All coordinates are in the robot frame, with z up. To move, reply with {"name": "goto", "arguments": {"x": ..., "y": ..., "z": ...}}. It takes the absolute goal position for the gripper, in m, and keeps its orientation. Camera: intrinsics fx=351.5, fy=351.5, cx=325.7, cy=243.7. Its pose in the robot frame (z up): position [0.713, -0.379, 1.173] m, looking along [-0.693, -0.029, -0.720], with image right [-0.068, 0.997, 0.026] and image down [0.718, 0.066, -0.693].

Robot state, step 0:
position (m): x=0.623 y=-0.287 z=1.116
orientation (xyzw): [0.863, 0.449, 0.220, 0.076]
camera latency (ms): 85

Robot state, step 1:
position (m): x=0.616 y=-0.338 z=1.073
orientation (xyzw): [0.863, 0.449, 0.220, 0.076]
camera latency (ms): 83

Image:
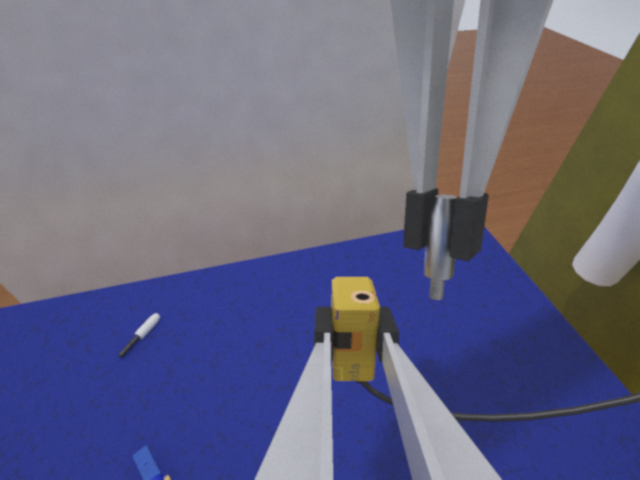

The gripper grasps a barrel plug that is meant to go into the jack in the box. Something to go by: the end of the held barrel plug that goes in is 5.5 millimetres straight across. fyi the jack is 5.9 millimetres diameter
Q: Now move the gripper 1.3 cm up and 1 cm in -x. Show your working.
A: Now at x=0.616 y=-0.338 z=1.073
Move by x=-0.010 y=0.000 z=0.013
x: 0.616 - 0.010 = 0.606
y: -0.338 + 0.000 = -0.338
z: 1.073 + 0.013 = 1.086
=> {"name": "goto", "arguments": {"x": 0.606, "y": -0.338, "z": 1.086}}
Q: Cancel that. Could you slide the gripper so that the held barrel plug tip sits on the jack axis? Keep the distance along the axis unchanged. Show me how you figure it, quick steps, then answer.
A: Now at x=0.616 y=-0.338 z=1.073
Move by x=0.001 y=-0.030 z=-0.001
x: 0.616 + 0.001 = 0.617
y: -0.338 - 0.030 = -0.368
z: 1.073 - 0.001 = 1.072
=> {"name": "goto", "arguments": {"x": 0.617, "y": -0.368, "z": 1.072}}
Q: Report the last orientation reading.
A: [0.863, 0.449, 0.220, 0.076]
